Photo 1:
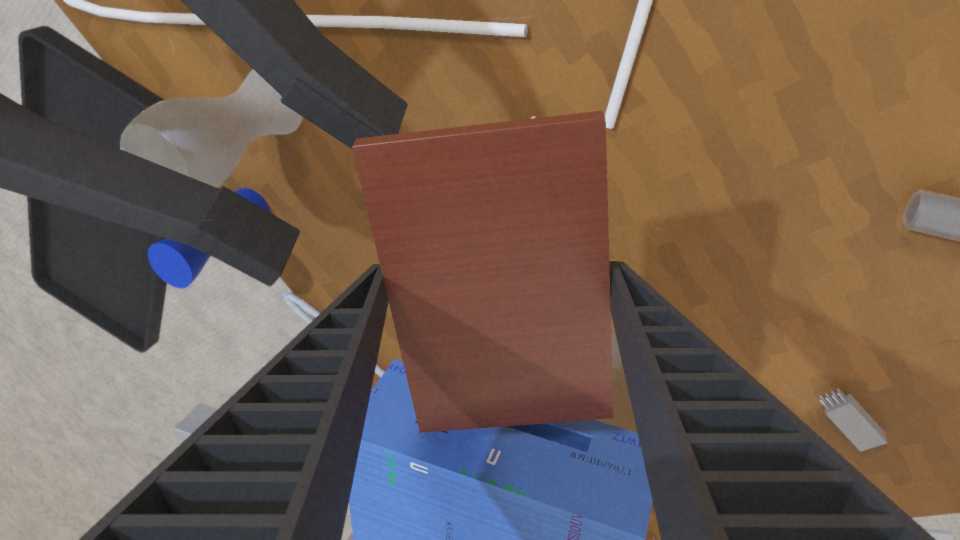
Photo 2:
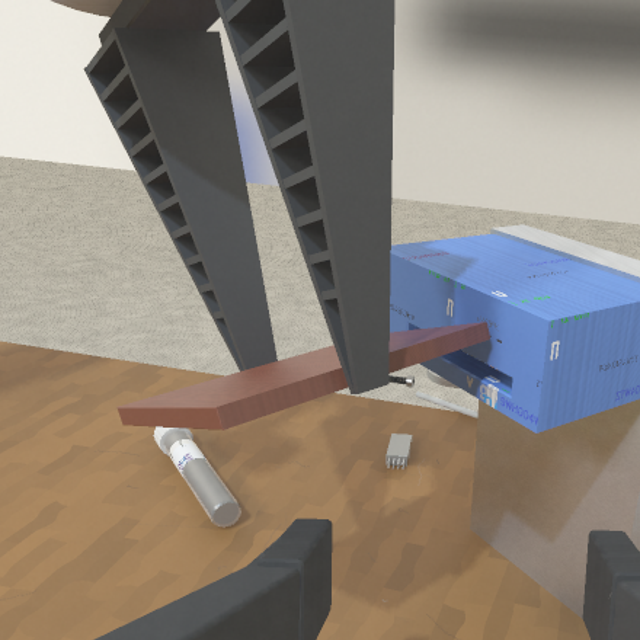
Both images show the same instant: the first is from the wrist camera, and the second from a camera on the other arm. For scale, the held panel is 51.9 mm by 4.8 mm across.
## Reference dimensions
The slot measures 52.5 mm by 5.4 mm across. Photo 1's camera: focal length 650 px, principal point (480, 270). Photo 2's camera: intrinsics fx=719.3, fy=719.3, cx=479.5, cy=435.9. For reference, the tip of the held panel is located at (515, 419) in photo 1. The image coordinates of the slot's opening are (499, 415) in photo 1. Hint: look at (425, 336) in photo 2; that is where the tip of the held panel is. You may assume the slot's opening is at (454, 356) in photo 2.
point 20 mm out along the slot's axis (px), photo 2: (398, 369)
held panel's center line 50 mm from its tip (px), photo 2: (285, 379)
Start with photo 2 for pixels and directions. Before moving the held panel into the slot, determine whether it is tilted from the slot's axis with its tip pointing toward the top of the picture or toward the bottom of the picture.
up
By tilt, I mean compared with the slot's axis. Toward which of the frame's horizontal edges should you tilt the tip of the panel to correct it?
Toward the bottom edge
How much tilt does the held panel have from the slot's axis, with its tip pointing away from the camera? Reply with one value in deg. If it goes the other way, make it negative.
9
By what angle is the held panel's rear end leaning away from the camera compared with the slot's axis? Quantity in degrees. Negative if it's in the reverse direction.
-9
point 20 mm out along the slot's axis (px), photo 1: (504, 363)
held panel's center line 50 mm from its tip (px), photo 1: (494, 261)
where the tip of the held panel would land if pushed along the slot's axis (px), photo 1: (513, 436)
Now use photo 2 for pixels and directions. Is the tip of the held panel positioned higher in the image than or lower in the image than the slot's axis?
higher
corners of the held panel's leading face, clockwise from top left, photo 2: (370, 334), (487, 321), (490, 338), (374, 349)
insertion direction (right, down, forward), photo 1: [-0.04, 0.82, 0.57]
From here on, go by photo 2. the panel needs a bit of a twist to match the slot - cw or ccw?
cw
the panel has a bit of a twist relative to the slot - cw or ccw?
ccw
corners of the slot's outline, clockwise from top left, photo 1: (420, 383), (591, 436), (587, 450), (412, 395)
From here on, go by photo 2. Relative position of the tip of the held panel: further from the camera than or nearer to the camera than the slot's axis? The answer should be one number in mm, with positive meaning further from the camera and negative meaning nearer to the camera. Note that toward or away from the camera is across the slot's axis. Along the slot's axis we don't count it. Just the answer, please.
3.0
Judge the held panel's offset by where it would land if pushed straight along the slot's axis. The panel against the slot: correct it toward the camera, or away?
toward the camera
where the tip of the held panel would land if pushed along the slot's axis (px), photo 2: (443, 332)
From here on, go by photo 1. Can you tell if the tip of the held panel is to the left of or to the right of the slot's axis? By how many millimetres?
right, 4.4 mm
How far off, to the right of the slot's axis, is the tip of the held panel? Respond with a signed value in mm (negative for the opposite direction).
4.4
